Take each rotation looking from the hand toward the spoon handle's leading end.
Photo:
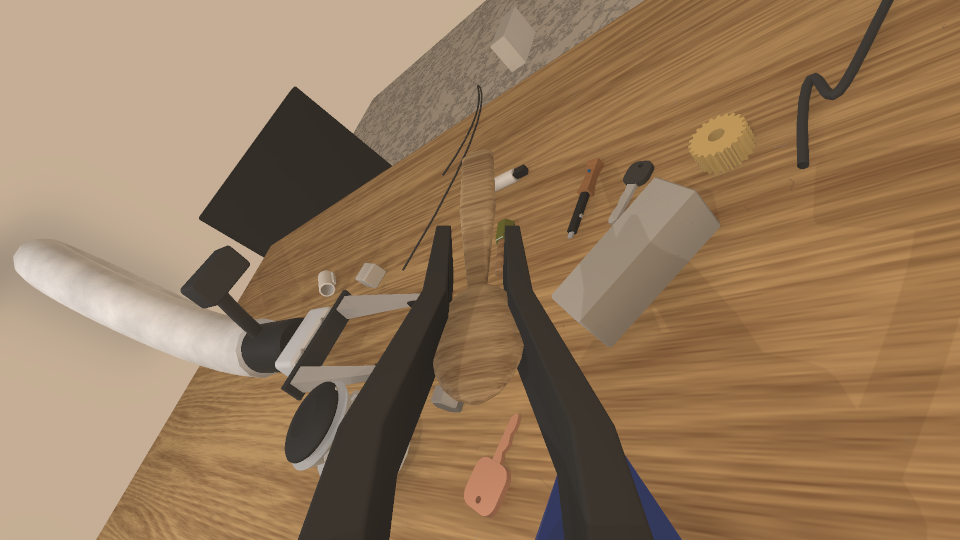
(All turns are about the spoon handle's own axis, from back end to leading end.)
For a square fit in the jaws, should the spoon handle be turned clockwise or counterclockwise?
Clockwise
